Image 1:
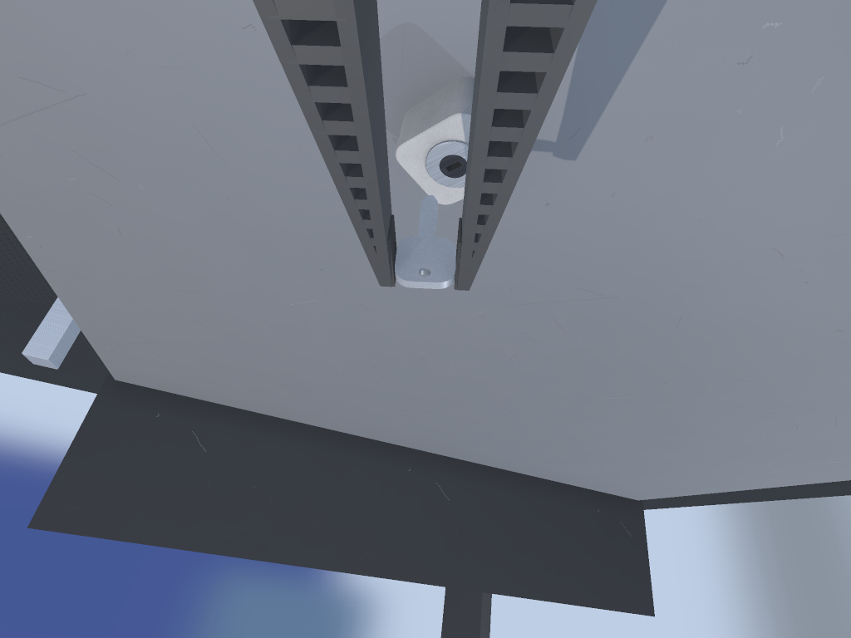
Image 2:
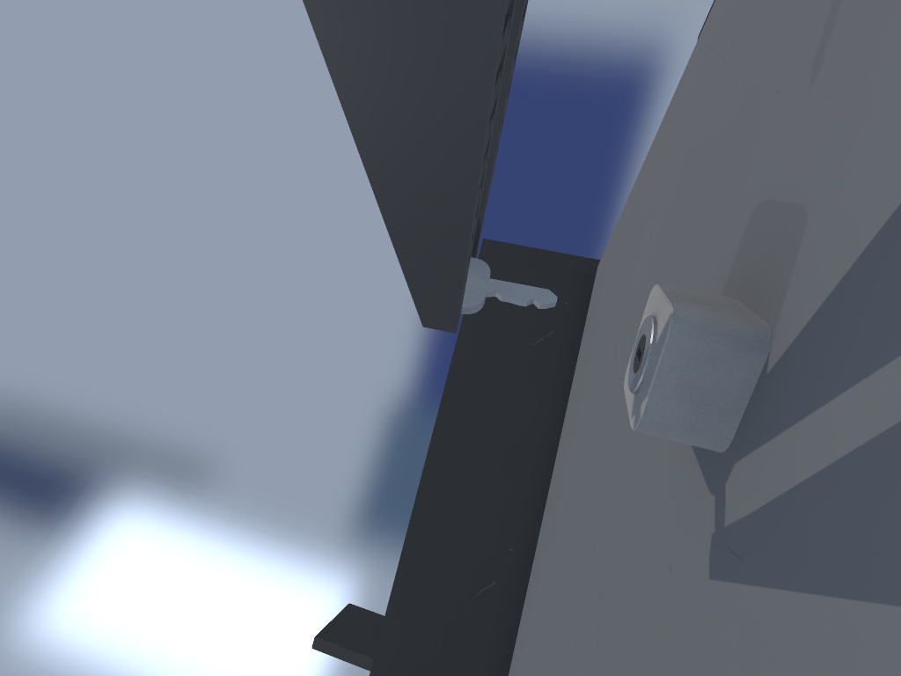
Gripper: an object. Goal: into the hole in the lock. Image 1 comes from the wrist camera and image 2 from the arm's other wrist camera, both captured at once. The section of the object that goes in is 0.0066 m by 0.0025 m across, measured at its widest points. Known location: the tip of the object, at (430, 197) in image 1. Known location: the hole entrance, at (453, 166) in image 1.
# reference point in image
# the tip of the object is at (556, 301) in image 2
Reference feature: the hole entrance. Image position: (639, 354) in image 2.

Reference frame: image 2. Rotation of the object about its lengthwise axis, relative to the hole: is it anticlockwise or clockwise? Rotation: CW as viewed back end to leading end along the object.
clockwise
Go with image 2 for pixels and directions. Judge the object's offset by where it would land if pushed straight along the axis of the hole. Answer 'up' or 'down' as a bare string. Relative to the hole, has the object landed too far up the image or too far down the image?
up
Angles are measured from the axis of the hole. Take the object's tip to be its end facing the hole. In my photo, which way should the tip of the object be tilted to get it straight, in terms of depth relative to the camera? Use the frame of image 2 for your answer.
Toward the camera
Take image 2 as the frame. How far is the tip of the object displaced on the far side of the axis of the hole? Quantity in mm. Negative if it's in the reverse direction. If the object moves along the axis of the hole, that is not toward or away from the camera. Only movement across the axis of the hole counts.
-3
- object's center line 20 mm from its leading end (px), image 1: (427, 235)
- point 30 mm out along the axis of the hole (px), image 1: (446, 218)
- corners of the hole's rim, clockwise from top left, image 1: (445, 167), (458, 161), (462, 165), (449, 172)
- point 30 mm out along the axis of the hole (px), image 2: (543, 333)
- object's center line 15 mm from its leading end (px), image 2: (509, 292)
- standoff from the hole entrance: 28 mm
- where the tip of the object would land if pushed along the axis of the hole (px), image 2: (649, 320)
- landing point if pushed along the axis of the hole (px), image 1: (439, 148)
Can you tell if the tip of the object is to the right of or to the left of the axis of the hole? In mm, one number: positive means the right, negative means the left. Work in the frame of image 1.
-7
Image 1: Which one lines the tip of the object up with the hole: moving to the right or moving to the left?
right
